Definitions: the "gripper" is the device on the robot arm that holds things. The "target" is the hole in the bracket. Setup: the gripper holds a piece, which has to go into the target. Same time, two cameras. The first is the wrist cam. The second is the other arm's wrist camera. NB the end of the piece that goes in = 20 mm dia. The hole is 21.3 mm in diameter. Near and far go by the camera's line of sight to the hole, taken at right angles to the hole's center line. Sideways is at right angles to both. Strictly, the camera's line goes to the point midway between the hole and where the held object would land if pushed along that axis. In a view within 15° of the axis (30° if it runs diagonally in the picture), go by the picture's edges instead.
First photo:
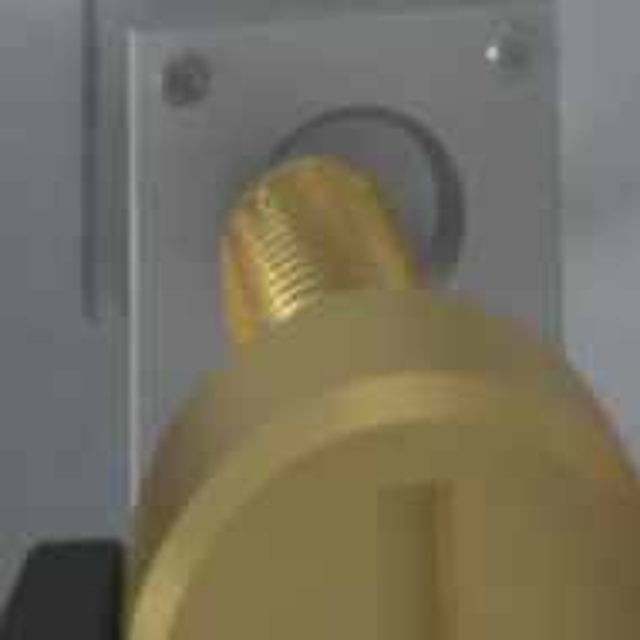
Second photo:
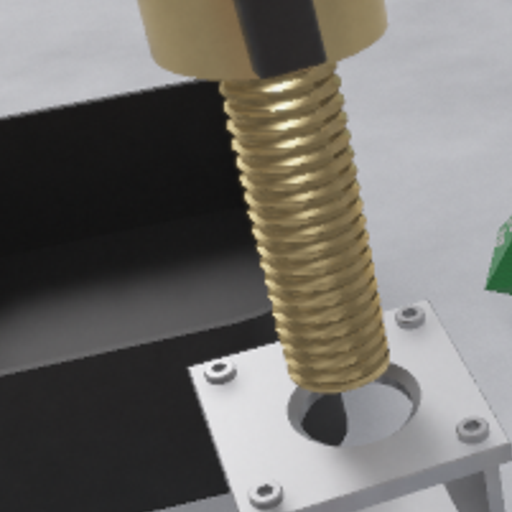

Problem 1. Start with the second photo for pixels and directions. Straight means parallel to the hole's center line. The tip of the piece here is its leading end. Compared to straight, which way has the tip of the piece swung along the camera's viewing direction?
Toward the camera
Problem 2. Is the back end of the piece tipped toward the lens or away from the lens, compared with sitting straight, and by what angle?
Away from the lens, 6.8°
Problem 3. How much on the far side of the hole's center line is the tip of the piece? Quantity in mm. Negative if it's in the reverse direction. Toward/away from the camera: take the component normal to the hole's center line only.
5.6
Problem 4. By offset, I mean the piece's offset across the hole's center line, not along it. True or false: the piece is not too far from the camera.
False
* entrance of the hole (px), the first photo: [355, 224]
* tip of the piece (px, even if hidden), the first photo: [312, 248]
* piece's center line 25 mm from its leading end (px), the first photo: [335, 345]
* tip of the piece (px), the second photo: [340, 366]
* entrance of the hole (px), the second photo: [354, 401]
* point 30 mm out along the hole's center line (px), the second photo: [325, 270]
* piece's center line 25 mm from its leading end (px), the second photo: [315, 248]
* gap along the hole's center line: 4.3 mm
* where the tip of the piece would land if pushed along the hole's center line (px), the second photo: [343, 384]
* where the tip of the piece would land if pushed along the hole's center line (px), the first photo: [304, 233]
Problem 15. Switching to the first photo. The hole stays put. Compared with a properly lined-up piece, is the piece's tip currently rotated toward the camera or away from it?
The tip is rotated 4.7° away from the camera.
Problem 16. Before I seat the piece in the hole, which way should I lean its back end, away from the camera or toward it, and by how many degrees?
Away from the camera, by 4.7 degrees.
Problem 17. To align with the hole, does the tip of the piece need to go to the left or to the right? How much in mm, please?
5.2 mm right
